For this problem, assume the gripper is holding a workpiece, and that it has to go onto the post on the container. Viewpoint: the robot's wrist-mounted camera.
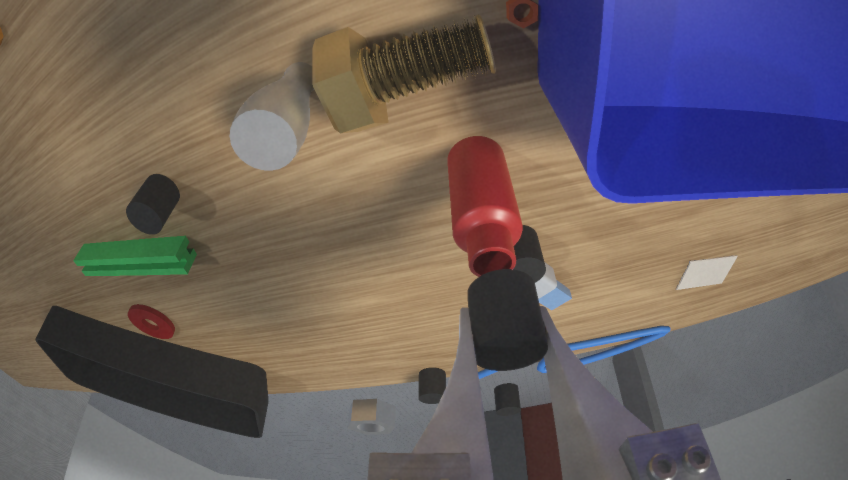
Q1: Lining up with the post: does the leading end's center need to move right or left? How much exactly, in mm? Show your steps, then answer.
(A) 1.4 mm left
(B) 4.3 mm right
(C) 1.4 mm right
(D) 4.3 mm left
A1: Leading end at [501, 290], post at [492, 264]
Gap along the axis ≈ 9.8 mm
Pushed straight on, it lands at [497, 265]
Its miss has a component of 4.6 px right
Scale that way ≈ 3.24 px/mm
Offset = 4.6 / 3.24 = 1.4 mm
So: A

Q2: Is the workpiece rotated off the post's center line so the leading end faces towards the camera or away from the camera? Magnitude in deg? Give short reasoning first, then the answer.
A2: Leading end at [501, 290]
20 mm back along its center line: [509, 350]
If it were straight, that would be at [509, 350]
The difference has a component of 0.2 px away from the camera
At about 1.8 px/mm, that's 0.2 / 1.8 = 0.1 mm
Its tail end leans asin(0.1 / 20) = 0° that way
So: 0°
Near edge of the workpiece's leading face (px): [498, 269]
